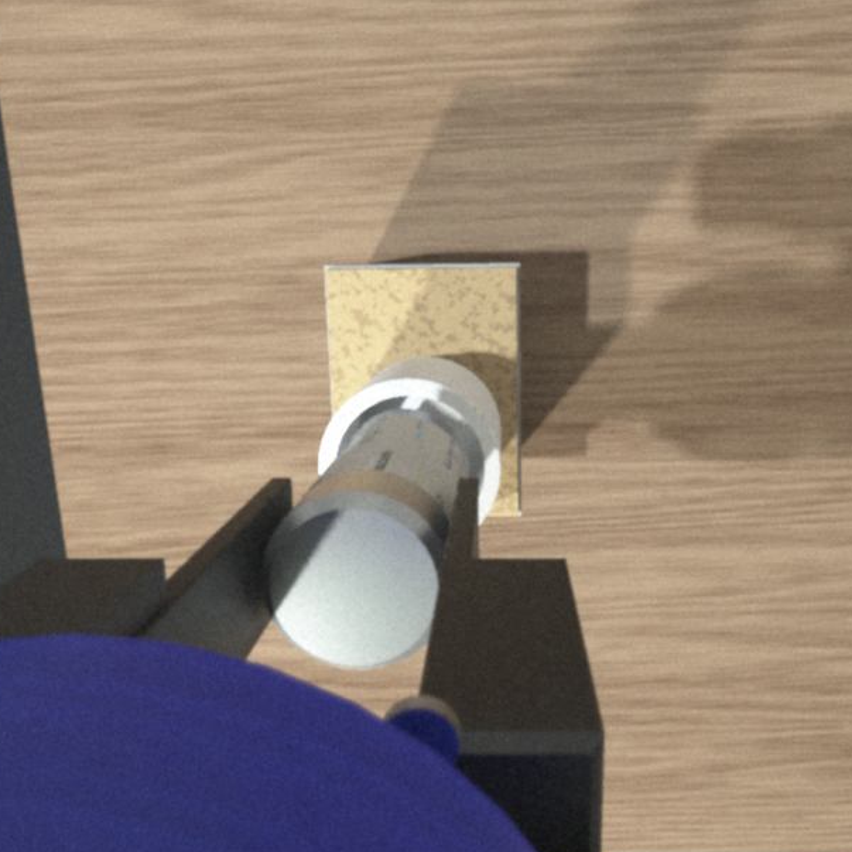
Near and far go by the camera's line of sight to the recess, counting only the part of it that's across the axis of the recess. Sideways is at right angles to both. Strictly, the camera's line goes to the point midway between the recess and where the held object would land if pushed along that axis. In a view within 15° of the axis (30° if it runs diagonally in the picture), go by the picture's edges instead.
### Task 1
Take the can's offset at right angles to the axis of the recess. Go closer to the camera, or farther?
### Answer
Farther.

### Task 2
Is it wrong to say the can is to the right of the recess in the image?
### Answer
Yes

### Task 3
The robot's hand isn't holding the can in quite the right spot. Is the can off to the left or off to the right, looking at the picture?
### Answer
It's off to the left.
